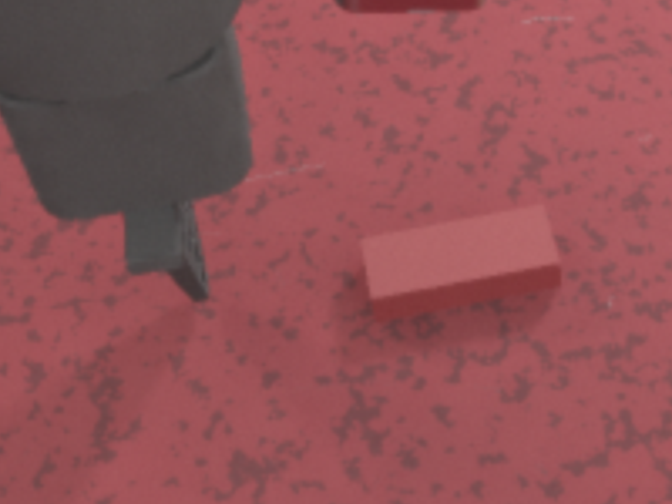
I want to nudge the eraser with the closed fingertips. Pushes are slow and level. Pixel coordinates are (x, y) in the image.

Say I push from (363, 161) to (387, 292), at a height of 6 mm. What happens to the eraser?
It slides, and turns counterclockwise by about 35° (seen from above).
